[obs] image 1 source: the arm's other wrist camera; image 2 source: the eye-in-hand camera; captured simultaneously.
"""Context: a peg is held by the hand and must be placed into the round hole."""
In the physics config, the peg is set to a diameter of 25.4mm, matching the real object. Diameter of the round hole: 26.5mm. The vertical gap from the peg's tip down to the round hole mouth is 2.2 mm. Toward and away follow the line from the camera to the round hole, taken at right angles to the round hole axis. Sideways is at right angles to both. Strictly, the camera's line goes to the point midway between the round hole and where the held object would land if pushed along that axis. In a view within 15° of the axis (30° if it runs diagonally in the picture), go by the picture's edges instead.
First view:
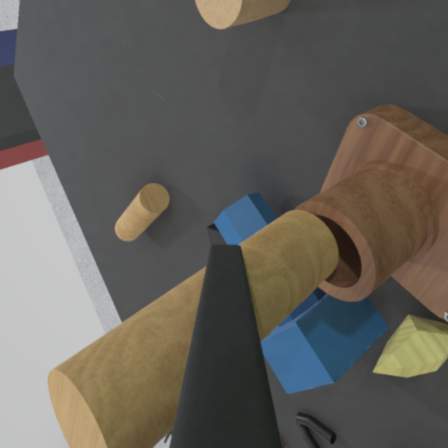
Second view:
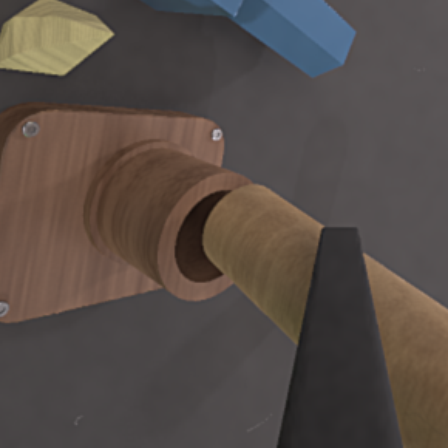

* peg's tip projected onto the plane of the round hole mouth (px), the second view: [237, 223]
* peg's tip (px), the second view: [242, 225]
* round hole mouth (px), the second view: [215, 235]
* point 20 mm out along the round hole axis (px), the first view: [288, 279]

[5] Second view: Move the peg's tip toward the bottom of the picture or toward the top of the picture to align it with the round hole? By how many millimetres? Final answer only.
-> 5.7 mm down

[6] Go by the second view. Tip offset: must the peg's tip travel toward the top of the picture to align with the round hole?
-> no
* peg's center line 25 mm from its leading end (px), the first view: [263, 278]
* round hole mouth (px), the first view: [328, 251]
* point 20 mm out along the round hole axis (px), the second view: [263, 260]

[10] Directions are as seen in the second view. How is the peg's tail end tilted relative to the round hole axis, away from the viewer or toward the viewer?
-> toward

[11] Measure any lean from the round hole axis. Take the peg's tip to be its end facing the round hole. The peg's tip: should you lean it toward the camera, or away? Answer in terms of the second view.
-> toward
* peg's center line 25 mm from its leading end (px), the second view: [294, 267]
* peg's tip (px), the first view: [305, 243]
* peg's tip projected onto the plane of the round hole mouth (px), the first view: [309, 241]

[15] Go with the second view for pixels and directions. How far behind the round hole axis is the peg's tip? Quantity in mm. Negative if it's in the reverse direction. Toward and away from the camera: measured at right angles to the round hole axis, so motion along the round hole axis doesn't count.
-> +5.5

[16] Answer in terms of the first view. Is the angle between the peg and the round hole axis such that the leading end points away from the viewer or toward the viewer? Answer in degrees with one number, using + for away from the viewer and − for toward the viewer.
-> +9

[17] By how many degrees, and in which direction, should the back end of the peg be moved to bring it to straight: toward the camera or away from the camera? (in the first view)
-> 9°, away from the camera
